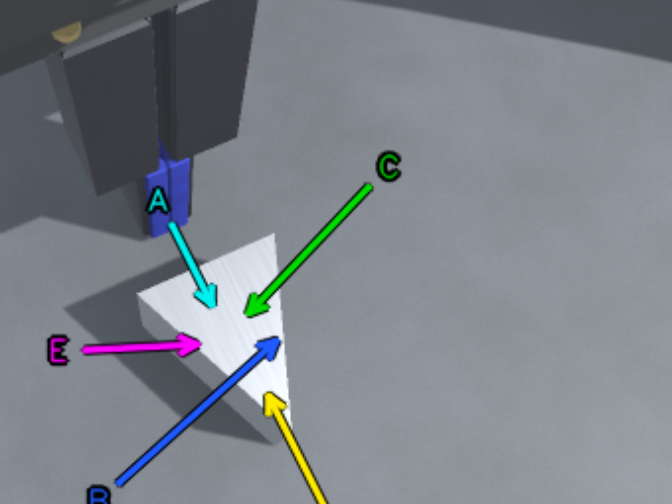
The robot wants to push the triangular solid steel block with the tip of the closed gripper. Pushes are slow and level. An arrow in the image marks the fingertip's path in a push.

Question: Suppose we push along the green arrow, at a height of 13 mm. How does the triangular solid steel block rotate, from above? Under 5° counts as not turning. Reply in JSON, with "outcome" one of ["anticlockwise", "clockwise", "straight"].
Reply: {"outcome": "anticlockwise"}
